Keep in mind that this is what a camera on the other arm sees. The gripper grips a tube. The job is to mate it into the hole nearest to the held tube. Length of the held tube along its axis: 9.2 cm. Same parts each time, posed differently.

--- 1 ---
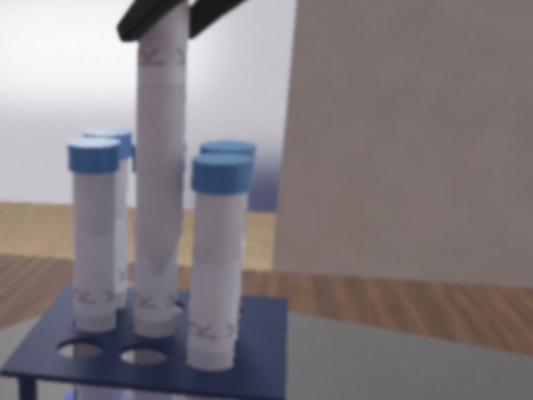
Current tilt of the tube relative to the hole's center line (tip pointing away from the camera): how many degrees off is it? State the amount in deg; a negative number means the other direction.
-2
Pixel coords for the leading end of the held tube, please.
(157,273)

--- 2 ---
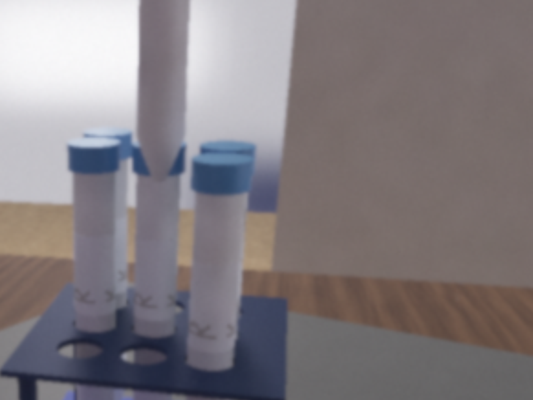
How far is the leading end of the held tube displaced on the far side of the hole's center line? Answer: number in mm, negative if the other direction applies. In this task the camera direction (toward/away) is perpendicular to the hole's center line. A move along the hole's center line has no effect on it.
1.5
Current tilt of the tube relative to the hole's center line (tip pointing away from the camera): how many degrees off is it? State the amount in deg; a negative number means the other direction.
-1
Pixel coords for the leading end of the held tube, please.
(159,180)

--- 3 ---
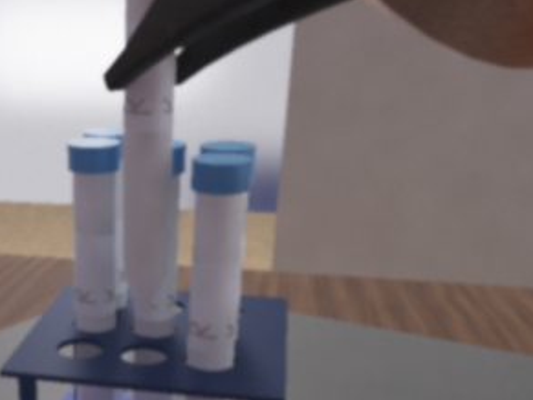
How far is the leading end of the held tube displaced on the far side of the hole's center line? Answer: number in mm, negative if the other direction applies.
0.0
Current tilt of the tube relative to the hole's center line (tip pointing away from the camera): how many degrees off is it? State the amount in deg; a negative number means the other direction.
0
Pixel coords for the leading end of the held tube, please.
(144,310)

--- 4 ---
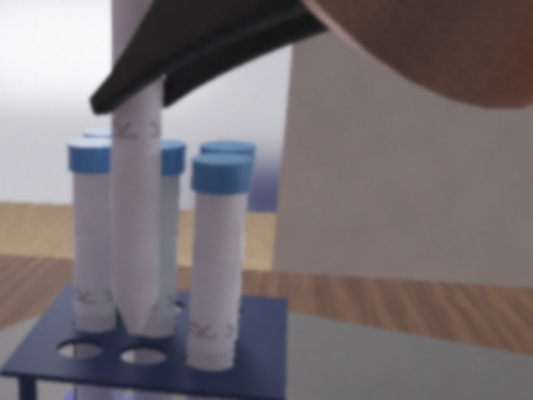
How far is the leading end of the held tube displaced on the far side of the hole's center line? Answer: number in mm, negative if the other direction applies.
-3.6
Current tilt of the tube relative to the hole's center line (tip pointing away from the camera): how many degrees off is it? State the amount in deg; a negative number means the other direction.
0
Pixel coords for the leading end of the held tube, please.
(134,332)

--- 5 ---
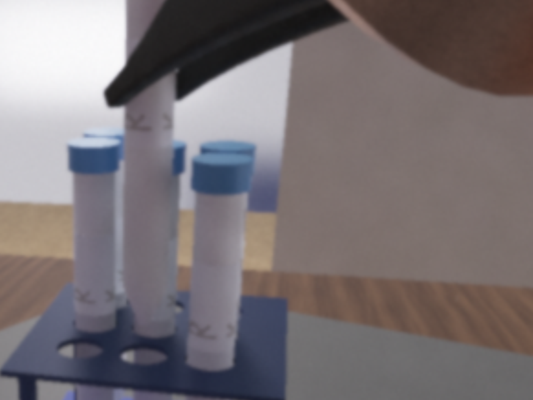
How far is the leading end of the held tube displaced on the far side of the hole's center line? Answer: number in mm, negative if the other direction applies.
0.0
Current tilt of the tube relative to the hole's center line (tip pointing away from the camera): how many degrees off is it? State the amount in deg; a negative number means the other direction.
0
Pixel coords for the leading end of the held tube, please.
(144,323)

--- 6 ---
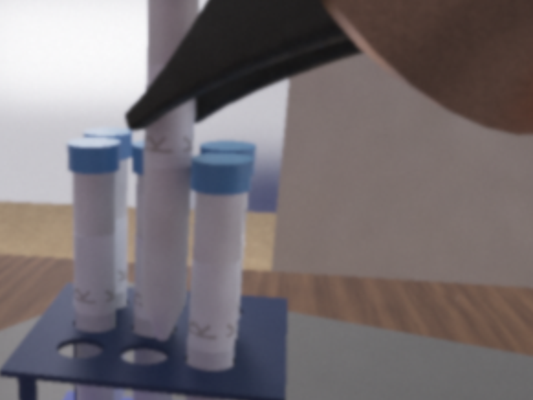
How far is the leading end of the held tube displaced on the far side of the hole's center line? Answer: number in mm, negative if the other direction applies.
3.3
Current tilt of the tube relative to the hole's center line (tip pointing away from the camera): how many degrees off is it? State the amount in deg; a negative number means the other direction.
0
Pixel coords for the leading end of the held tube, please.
(162,338)

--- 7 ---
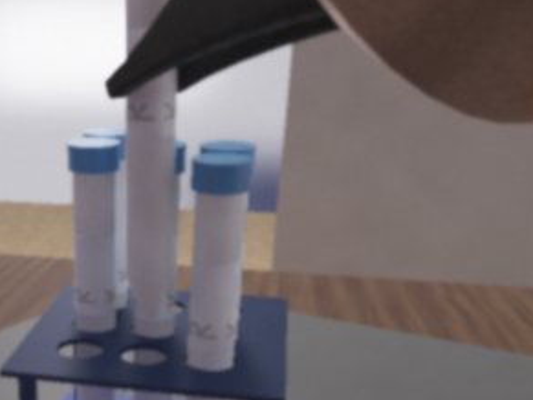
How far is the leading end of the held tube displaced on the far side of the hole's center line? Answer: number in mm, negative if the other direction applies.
-1.6
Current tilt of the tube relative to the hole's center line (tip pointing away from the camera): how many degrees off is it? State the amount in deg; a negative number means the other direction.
-1
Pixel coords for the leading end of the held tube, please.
(149,317)

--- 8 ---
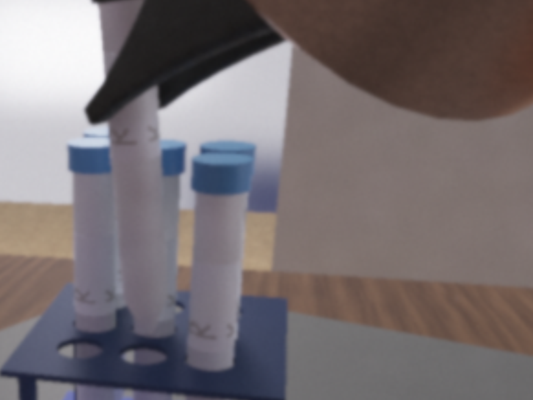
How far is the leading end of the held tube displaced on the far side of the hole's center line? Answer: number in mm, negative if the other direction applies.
-1.6
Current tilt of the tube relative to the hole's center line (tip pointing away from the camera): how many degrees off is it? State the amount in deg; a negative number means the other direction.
3
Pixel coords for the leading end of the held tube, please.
(148,331)
